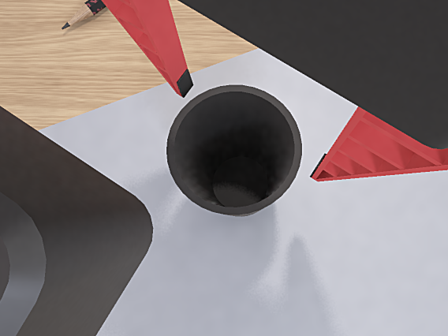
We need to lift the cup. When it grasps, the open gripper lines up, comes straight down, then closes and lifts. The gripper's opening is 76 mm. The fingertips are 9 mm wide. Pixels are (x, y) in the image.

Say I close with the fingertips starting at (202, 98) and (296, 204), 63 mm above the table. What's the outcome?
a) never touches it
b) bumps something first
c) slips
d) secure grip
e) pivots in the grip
d
